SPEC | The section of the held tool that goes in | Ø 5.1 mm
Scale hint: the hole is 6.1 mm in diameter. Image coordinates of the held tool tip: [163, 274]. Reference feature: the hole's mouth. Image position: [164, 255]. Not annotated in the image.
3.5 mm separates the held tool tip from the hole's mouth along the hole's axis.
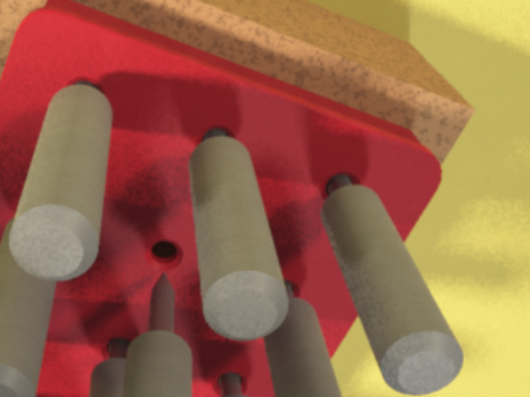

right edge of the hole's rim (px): [177, 254]
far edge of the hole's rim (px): [164, 266]
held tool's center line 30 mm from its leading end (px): [159, 360]
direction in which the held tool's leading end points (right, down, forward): [0.05, -0.46, 0.89]
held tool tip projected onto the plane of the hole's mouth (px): [163, 265]
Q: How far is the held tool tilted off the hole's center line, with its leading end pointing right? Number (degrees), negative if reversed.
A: 2.7
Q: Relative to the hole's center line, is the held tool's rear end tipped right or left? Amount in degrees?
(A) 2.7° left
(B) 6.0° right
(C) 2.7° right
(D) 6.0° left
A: A
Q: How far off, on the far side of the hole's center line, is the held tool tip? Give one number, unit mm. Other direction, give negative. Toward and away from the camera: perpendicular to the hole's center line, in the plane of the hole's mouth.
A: 2.8
